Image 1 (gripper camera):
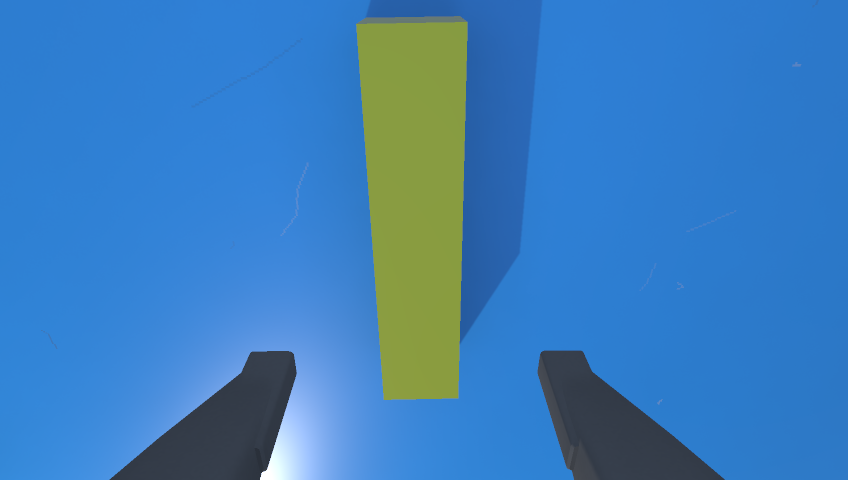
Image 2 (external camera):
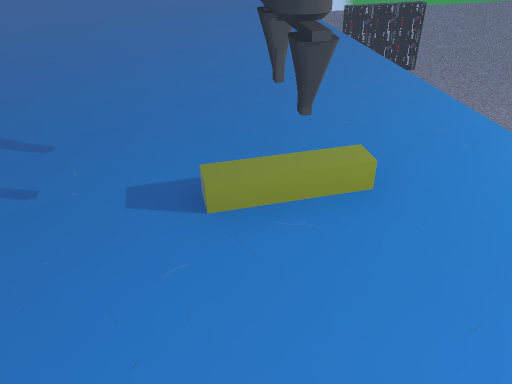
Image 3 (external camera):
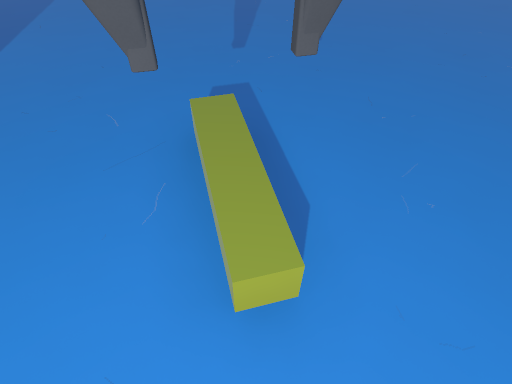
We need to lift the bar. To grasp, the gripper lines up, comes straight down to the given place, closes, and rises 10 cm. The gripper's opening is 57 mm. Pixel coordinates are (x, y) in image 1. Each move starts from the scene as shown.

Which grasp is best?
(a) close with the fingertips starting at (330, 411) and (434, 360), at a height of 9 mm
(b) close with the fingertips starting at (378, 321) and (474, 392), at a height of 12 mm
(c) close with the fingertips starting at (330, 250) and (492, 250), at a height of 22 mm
(c)

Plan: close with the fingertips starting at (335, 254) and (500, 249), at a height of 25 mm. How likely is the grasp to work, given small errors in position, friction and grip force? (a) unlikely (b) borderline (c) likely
b

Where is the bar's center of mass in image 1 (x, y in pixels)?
(417, 230)

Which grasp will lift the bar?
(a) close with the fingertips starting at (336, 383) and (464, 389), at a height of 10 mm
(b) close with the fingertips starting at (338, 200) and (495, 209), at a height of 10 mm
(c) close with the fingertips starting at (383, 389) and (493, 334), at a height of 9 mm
(b)

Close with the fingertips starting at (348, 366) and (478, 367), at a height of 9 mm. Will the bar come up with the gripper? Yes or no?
Yes

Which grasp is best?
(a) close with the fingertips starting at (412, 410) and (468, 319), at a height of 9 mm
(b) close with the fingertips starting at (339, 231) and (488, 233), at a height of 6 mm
(b)

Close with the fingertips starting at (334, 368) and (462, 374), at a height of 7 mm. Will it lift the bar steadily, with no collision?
No
